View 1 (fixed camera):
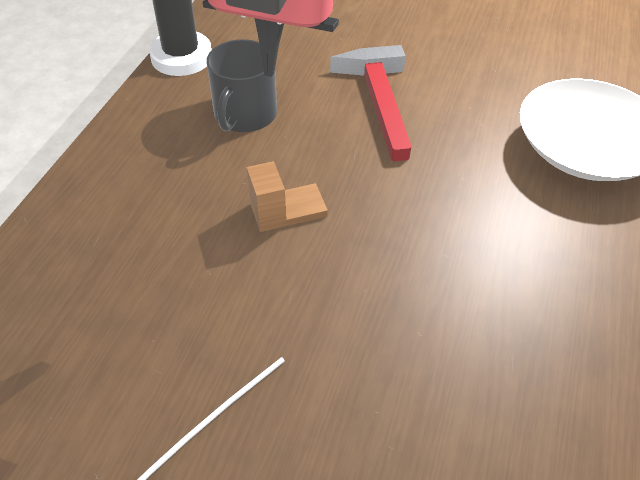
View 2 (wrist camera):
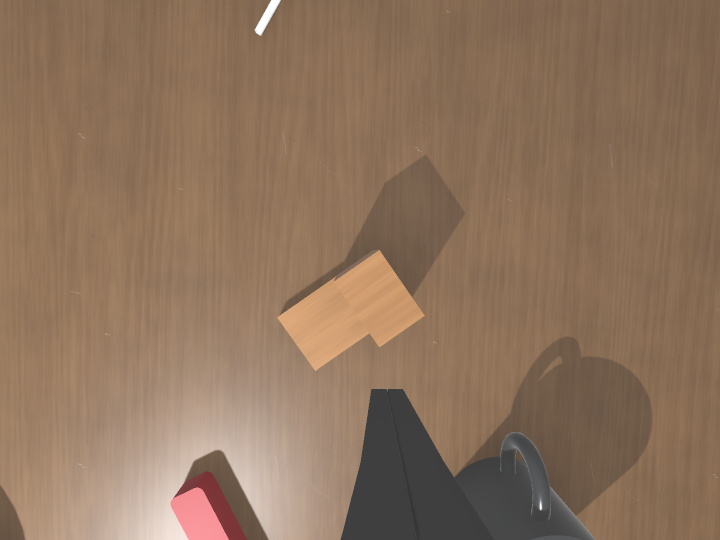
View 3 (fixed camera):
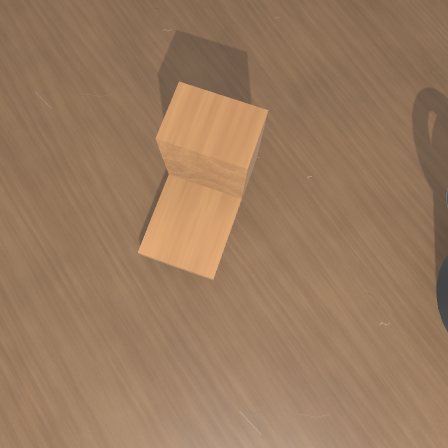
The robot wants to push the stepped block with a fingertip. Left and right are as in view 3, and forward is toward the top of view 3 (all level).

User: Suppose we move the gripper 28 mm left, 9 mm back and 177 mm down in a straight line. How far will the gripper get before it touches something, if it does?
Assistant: All the way
